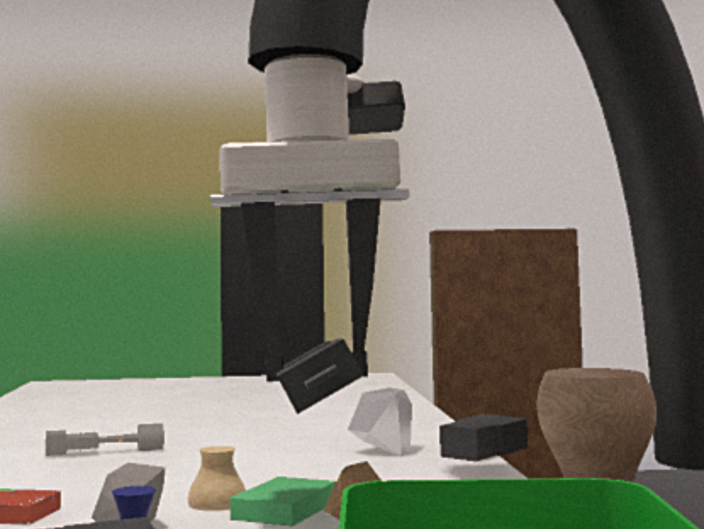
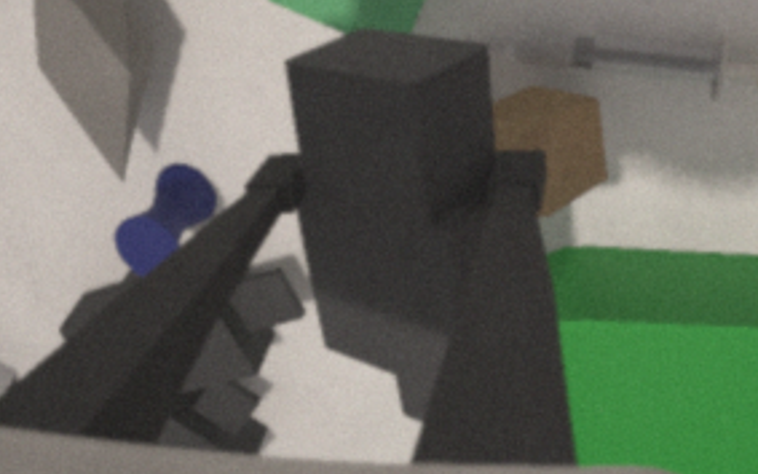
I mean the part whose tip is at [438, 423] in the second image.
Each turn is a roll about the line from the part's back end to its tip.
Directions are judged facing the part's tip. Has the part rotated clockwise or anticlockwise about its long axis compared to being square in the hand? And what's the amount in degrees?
anticlockwise, 26.7°
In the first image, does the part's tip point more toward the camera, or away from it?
toward
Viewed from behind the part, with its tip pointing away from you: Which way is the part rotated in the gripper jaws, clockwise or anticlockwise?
clockwise
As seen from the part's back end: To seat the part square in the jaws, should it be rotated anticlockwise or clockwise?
anticlockwise
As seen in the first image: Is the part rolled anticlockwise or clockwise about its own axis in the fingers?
anticlockwise
